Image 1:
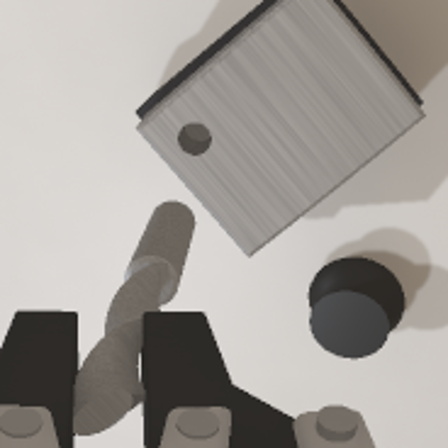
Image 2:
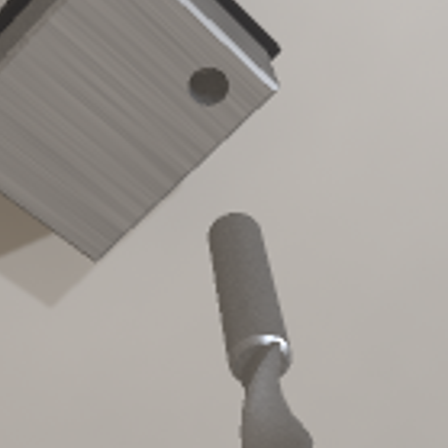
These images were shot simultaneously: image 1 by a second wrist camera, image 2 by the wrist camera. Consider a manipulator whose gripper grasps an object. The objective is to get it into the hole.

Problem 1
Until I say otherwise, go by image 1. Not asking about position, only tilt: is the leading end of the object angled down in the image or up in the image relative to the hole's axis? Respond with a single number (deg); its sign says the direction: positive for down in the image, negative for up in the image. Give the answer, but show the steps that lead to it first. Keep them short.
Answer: Leading end at [173, 221]
50 mm back along its center line: [137, 318]
If it were straight, that would be at [137, 321]
The difference has a component of 2.7 px up in the image
At about 6.26 px/mm, that's 2.7 / 6.26 = 0.4 mm
Its rear end leans asin(0.4 / 50) = 0° that way
So: 0
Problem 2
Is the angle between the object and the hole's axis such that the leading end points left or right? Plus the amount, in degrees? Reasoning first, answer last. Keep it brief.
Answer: Leading end at [173, 221]
50 mm back along its center line: [137, 318]
If it were straight, that would be at [137, 321]
The difference has a component of 0.1 px right
At about 6.81 px/mm, that's 0.1 / 6.81 = 0.0 mm
Its rear end leans asin(0.0 / 50) = 0° that way
So: 0°
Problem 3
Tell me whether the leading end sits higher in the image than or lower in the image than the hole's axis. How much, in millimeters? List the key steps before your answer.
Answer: Leading end at [173, 221], hole at [194, 139]
Gap along the axis ≈ 69.7 mm
Pushed straight in, it lands at [199, 147]
Its miss has a component of 8.2 px down in the image
Scale that way ≈ 3.54 px/mm
Offset = 8.2 / 3.54 = 2.3 mm
So: 2.3 mm lower
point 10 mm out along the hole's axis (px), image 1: [191, 146]
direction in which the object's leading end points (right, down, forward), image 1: [0.19, -0.22, 0.96]
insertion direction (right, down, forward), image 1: [0.19, -0.23, 0.96]
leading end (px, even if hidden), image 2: [234, 233]
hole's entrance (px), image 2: [208, 86]
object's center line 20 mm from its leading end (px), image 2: [248, 300]
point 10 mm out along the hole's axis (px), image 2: [212, 104]
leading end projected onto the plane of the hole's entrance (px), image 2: [201, 77]
